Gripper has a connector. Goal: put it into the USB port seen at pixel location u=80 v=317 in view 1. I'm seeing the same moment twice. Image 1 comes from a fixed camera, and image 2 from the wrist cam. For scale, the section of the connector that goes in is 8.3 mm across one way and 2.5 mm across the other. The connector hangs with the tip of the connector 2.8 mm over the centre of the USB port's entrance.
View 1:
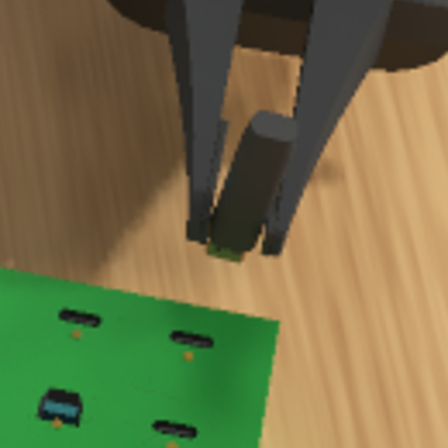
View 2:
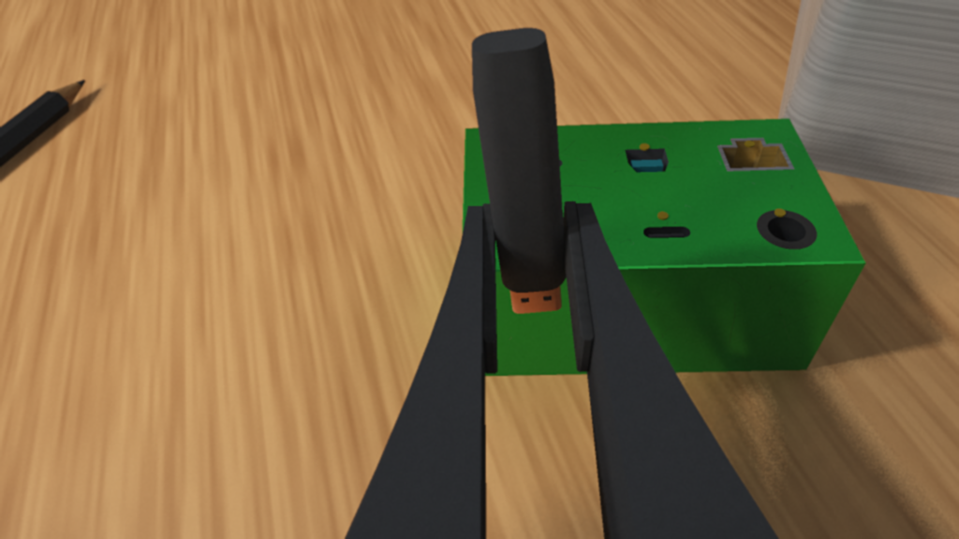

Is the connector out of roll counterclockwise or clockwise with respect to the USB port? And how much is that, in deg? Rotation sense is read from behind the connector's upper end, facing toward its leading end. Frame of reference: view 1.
0°
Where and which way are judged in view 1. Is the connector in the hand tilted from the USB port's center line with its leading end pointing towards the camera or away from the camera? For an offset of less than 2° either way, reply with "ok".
Away
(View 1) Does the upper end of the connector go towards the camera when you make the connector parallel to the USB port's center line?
No
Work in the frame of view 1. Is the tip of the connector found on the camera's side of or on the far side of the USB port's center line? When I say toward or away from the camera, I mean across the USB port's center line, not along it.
Far side
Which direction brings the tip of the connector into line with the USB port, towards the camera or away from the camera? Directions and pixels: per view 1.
Towards
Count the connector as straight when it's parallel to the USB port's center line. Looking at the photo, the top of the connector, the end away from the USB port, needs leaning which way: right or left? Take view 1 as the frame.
left
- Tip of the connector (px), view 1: [224, 255]
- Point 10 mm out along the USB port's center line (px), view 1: [84, 288]
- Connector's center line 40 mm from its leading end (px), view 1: [266, 146]
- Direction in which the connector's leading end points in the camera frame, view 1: [-0.06, 0.54, 0.84]
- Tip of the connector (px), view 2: [537, 307]
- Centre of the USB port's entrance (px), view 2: [666, 232]
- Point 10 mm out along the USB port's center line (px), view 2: [676, 192]
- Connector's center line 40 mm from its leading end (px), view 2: [514, 93]
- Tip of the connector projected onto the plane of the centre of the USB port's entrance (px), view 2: [536, 318]
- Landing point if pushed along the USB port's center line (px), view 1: [222, 263]
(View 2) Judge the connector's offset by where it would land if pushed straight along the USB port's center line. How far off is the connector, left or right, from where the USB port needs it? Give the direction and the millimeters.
20.5 mm left
